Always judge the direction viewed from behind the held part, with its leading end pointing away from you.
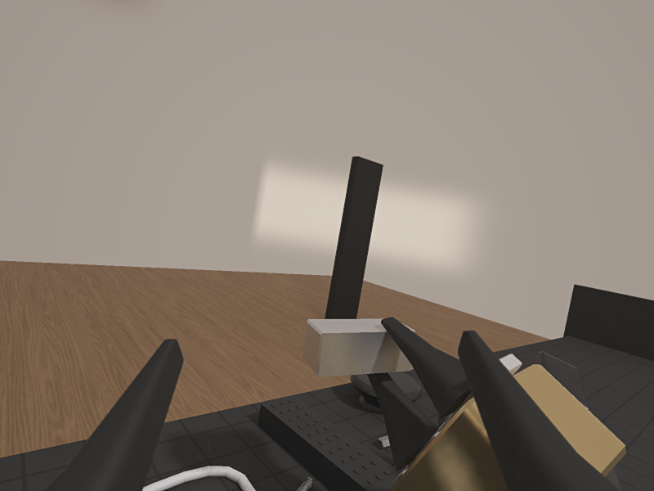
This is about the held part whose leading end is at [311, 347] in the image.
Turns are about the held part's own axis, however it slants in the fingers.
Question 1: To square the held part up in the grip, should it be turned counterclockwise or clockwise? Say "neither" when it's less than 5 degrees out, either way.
counterclockwise
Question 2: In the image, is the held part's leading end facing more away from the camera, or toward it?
toward
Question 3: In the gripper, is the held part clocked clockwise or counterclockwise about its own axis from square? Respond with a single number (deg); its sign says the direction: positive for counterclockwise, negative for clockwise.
-31
